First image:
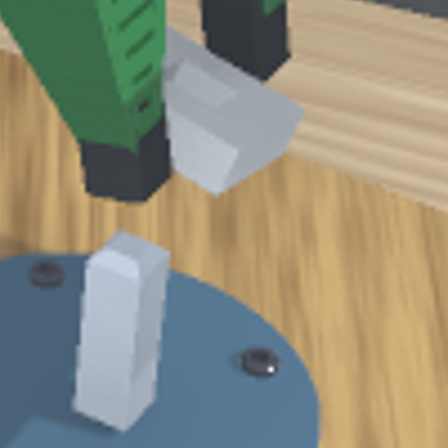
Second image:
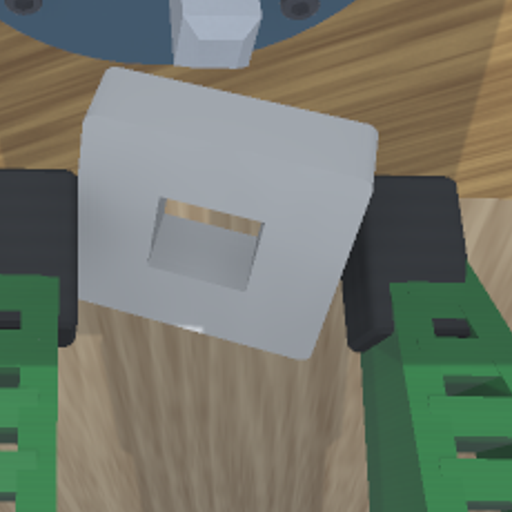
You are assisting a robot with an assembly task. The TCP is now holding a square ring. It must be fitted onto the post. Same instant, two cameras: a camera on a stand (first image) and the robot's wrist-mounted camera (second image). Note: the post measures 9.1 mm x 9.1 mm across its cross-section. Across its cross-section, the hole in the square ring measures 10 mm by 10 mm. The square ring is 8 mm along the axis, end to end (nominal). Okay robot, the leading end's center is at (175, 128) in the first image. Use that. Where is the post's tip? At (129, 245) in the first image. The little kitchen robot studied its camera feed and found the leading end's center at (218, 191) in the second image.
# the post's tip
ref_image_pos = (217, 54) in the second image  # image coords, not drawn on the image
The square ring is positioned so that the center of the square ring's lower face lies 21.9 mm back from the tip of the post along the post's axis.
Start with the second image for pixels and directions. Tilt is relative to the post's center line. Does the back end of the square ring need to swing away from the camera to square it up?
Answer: Yes
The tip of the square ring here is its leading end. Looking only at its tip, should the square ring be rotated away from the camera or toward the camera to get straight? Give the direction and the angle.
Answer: Toward the camera, 16.6°
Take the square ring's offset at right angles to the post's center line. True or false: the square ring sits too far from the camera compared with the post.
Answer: False
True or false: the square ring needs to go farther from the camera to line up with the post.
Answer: True
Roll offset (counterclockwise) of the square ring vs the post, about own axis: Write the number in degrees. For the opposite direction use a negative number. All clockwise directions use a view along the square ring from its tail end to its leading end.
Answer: 0.0
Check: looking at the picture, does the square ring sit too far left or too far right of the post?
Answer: Too far left
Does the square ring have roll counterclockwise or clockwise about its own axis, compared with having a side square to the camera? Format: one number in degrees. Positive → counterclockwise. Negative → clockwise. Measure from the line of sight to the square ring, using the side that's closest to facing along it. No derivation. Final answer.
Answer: 1.6
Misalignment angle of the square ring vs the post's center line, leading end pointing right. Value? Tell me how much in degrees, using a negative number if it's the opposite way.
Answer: 13.7
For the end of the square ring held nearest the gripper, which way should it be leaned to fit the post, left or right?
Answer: right
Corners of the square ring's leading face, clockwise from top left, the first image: (62, 101), (138, 64), (284, 154), (215, 197)
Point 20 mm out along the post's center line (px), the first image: (140, 137)
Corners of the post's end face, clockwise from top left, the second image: (199, 39), (243, 40), (236, 68), (193, 67)
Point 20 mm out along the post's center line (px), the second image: (233, 198)
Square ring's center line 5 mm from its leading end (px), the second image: (208, 224)
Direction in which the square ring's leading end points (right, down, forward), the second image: [0.30, -0.63, 0.71]
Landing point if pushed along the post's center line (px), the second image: (202, 30)
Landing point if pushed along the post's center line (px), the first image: (162, 247)
